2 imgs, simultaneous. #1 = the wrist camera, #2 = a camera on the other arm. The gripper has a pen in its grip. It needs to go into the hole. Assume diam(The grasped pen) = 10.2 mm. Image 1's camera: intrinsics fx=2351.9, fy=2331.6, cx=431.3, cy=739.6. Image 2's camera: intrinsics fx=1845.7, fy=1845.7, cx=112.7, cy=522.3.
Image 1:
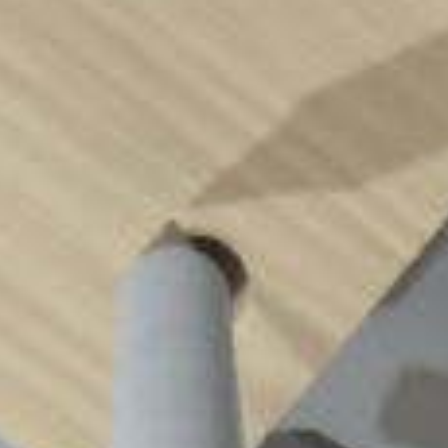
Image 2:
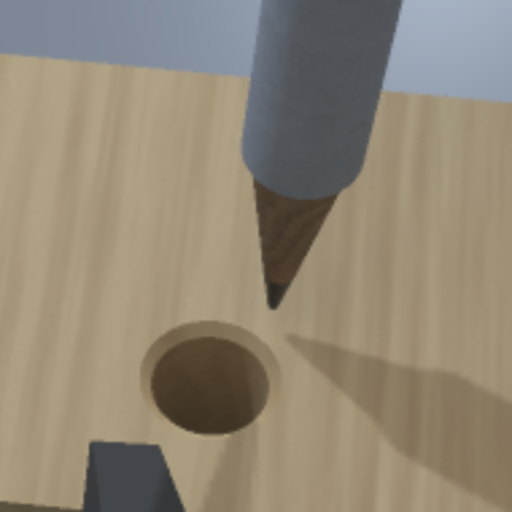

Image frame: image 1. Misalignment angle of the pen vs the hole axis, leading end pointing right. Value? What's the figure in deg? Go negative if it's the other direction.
-2
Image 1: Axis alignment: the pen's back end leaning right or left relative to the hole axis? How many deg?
2 degrees right
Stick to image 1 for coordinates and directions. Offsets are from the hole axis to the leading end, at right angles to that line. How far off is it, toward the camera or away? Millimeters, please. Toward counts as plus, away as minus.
+8 mm
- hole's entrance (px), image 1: [195, 289]
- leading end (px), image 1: [171, 224]
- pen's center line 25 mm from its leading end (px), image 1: [174, 311]
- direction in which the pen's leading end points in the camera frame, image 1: [-0.10, -0.50, 0.86]
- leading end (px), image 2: [273, 305]
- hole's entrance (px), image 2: [210, 378]
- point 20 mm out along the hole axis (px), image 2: [225, 243]
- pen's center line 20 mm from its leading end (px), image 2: [299, 168]
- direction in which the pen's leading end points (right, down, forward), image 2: [-0.03, 0.46, 0.89]
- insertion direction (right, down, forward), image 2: [-0.01, 0.50, 0.87]
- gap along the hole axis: 4 mm
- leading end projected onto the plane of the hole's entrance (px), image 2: [269, 327]
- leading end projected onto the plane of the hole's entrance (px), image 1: [172, 213]
